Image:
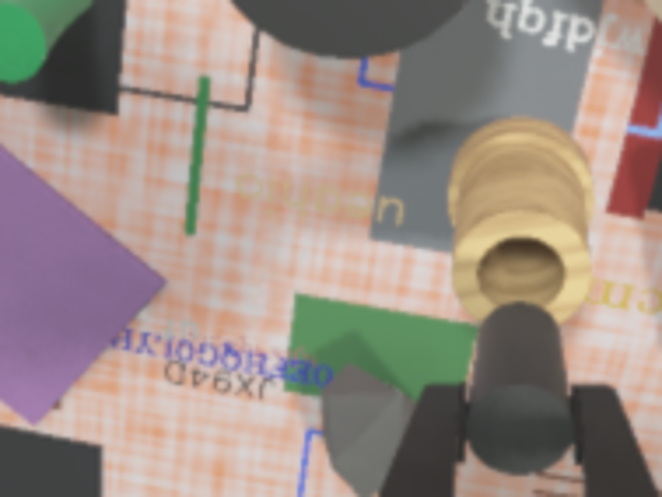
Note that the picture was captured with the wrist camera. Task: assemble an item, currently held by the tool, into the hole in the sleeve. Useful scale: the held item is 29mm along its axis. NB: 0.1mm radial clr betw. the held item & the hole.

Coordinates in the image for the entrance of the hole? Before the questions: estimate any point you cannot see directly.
x=521, y=275
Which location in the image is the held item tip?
x=519, y=338
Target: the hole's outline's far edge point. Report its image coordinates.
x=521, y=313
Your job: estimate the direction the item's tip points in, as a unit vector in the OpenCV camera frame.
[0.00, -0.43, 0.90]
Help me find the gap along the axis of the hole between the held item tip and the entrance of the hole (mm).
14.1 mm
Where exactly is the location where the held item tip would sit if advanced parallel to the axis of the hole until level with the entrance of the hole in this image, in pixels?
x=519, y=297
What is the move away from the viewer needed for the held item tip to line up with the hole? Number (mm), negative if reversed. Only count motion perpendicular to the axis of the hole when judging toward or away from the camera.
-4.6
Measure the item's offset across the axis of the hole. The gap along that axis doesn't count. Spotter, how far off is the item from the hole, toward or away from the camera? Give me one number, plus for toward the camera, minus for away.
-4.6 mm
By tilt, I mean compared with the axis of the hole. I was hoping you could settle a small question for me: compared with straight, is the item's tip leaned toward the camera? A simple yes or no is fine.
No
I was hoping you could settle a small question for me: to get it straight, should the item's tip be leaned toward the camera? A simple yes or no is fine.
Yes
